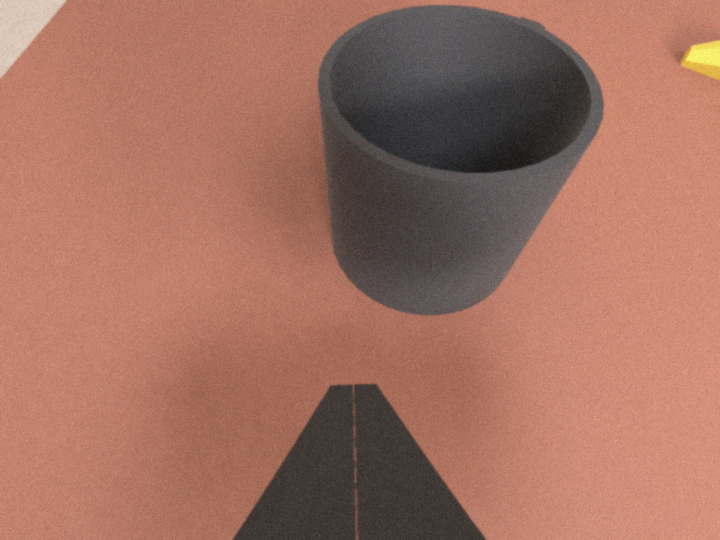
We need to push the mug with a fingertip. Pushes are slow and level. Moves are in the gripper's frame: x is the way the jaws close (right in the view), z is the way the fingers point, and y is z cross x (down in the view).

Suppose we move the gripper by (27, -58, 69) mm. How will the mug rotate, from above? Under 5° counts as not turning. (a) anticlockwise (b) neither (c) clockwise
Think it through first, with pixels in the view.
The push goes from (353, 407) to (420, 156).
In the view, it goes mostly up.
The center of mass is at (440, 175). Projected to the push's height, it's at (445, 153).
The push's line passes left of the center of mass.
Pushing up, left of the center of mass, turns it clockwise.
Answer: c

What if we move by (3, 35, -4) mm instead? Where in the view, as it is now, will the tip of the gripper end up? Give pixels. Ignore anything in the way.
(368, 520)

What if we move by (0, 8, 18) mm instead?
(353, 391)

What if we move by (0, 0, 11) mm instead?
(353, 383)

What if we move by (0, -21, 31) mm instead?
(351, 287)

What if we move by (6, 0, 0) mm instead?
(378, 406)

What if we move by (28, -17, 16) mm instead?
(448, 318)
